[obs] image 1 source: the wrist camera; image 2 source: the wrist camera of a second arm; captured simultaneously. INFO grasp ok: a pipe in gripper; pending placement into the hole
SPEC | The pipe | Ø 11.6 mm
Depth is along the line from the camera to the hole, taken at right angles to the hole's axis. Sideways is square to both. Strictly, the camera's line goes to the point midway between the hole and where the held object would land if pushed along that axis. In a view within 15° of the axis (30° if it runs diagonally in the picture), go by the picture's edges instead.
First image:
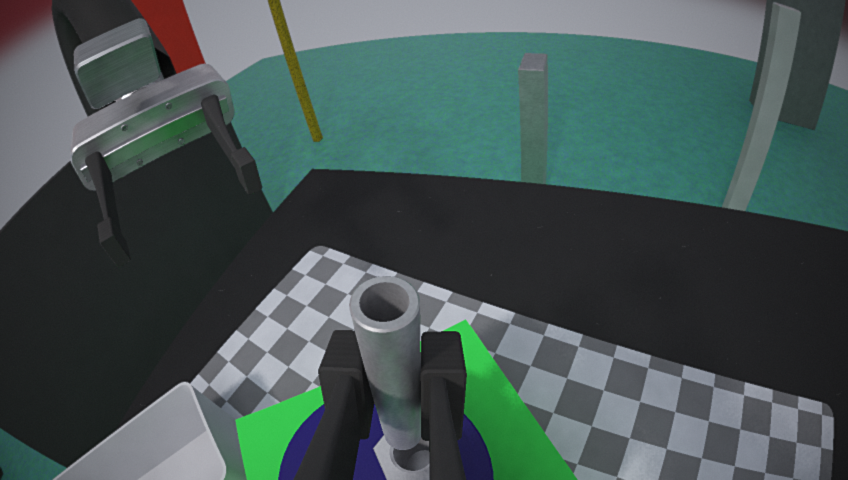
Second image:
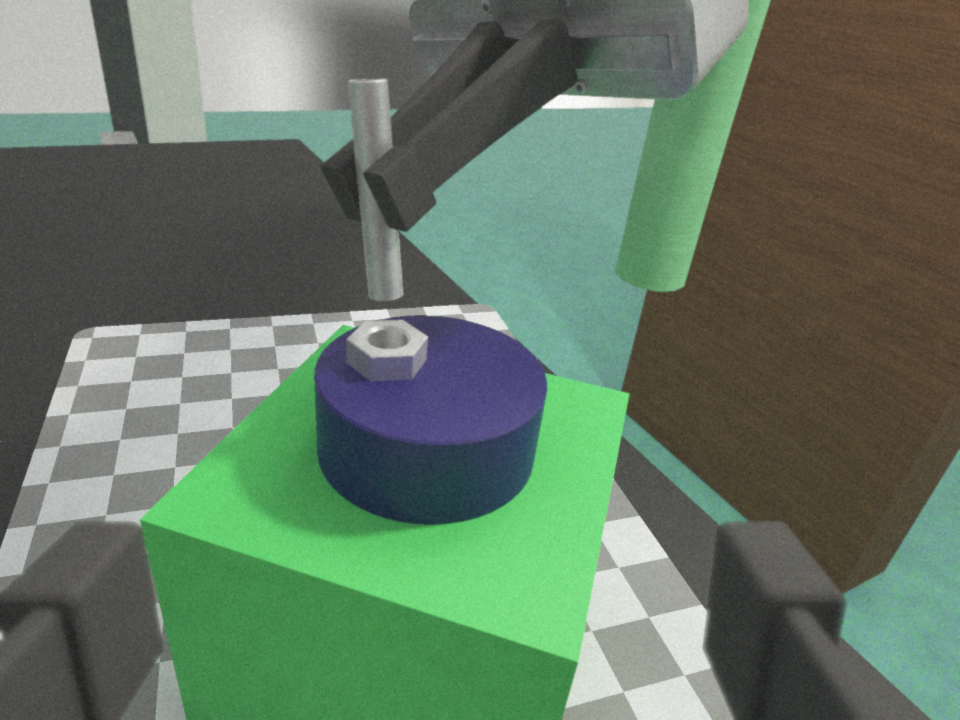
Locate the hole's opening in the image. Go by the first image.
[412, 450]
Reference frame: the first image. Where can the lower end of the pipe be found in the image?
[402, 432]
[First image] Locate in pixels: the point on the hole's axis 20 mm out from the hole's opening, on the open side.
[400, 433]
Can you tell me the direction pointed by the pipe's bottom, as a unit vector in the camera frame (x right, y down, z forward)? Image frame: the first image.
[0.00, 0.73, 0.68]
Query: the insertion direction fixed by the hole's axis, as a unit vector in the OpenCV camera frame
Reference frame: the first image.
[0.16, 0.72, 0.68]
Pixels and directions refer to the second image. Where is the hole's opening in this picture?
[387, 337]
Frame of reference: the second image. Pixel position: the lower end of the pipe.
[386, 294]
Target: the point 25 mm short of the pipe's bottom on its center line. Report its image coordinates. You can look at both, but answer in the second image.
[379, 221]
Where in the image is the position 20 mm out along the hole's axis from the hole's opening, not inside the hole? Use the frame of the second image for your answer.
[389, 285]
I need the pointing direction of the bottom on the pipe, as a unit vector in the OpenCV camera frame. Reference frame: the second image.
[0.02, 0.90, 0.44]
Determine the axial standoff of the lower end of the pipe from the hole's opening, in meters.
0.0169
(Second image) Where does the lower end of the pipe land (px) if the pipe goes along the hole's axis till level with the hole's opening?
[384, 338]
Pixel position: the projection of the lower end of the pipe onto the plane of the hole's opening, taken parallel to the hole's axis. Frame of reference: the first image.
[413, 447]
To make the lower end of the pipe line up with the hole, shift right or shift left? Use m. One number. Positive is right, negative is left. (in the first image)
-0.0008
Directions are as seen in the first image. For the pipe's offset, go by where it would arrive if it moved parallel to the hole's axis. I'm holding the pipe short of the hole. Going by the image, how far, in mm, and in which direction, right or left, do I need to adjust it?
0.8 mm, left
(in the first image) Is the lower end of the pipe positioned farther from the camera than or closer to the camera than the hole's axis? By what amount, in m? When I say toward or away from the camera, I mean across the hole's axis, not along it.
0.0011 m farther
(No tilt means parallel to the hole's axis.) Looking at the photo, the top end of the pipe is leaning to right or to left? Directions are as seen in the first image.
right
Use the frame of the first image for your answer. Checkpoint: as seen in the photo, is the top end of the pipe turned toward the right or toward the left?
right
